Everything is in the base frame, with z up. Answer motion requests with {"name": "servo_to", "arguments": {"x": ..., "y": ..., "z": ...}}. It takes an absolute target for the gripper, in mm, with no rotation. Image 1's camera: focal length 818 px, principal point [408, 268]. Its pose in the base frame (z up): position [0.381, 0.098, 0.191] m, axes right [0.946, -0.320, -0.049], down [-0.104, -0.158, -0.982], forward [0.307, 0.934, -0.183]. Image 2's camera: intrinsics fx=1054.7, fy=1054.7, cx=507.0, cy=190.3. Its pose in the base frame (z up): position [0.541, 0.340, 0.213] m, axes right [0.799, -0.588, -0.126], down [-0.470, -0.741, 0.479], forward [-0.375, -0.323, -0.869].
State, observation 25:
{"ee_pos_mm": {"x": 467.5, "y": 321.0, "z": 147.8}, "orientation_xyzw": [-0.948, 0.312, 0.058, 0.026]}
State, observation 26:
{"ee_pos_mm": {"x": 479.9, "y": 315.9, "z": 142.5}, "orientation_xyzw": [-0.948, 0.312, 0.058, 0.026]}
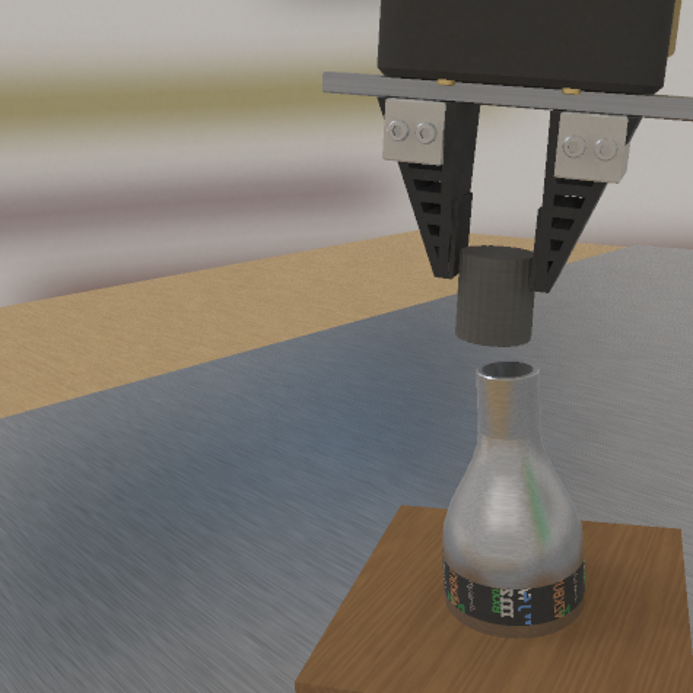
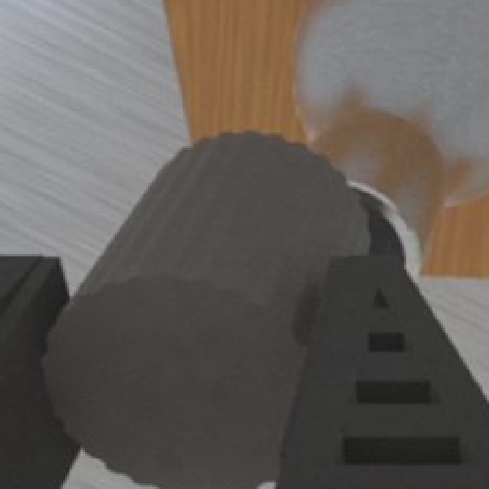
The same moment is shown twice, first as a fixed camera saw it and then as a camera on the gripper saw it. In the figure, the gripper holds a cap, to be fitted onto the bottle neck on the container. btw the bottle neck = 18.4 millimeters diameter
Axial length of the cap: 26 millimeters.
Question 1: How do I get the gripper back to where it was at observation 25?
{"name": "servo_to", "arguments": {"x": 467.5, "y": 321.0, "z": 147.8}}
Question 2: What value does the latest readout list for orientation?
[-0.948, 0.312, 0.058, 0.026]
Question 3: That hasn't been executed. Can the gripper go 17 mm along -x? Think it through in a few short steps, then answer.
Now at {"x": 479.9, "y": 315.9, "z": 142.5}
Move by {"x": -17.0, "y": 0.0, "z": 0.0}
x: 479.9 - 17.0 = 462.9
y: 315.9 + 0.0 = 315.9
z: 142.5 + 0.0 = 142.5
So: {"name": "servo_to", "arguments": {"x": 462.9, "y": 315.9, "z": 142.5}}
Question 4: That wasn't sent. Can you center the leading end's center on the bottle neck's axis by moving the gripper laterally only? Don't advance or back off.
{"name": "servo_to", "arguments": {"x": 480.2, "y": 306.9, "z": 142.5}}
